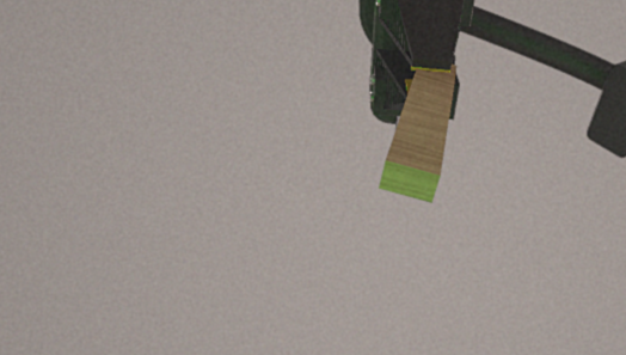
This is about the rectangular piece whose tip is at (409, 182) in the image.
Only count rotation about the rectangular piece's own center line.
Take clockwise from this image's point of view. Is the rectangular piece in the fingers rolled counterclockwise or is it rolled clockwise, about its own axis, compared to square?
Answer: Clockwise
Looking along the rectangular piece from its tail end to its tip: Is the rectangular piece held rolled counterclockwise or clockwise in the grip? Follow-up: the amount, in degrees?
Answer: Counterclockwise, 7.0 degrees
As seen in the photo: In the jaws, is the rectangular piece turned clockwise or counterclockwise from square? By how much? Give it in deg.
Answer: Clockwise, 7.0 degrees
